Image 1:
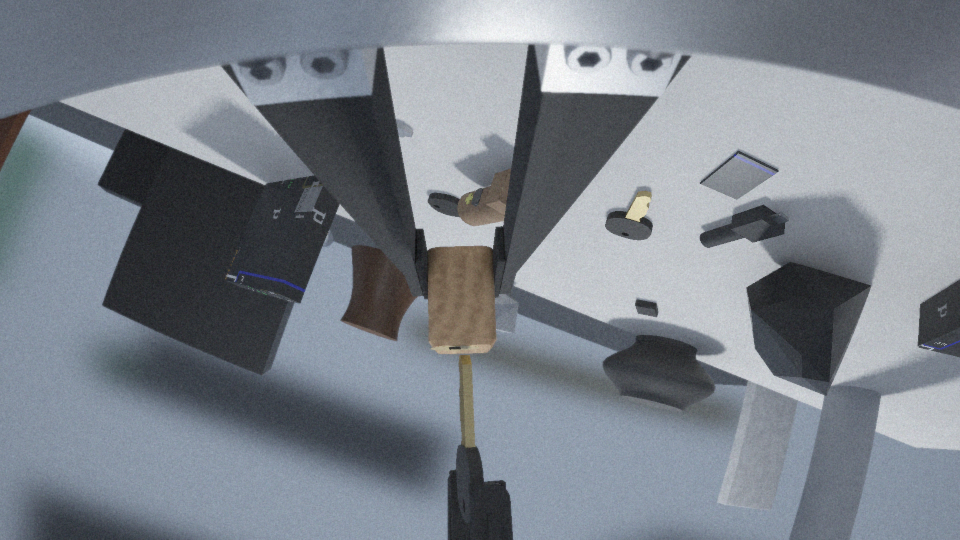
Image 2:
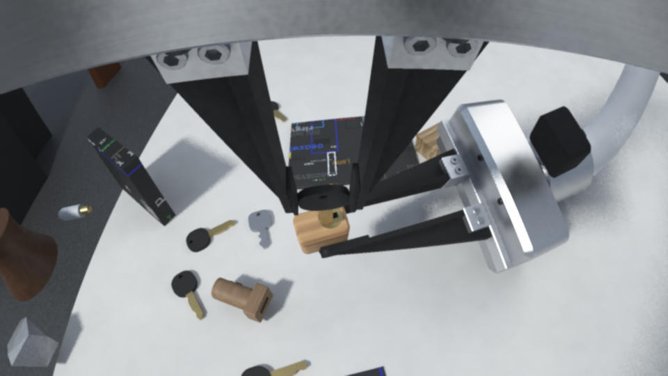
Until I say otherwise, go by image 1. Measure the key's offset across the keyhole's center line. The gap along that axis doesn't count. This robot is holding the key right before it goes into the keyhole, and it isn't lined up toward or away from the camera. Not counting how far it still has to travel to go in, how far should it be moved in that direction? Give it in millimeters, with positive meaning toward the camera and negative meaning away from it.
+3.8 mm
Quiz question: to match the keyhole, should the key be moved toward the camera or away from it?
Toward it
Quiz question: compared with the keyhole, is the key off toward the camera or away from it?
Away from it
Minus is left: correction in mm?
-2.7 mm
